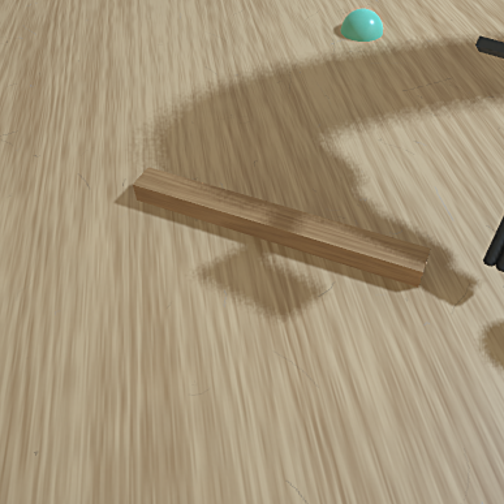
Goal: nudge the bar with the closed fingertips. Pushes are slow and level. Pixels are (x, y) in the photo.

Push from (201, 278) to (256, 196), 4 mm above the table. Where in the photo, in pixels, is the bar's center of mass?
(272, 222)

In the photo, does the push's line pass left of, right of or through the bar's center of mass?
Left of it

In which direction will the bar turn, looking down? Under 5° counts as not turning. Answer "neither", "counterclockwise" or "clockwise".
clockwise
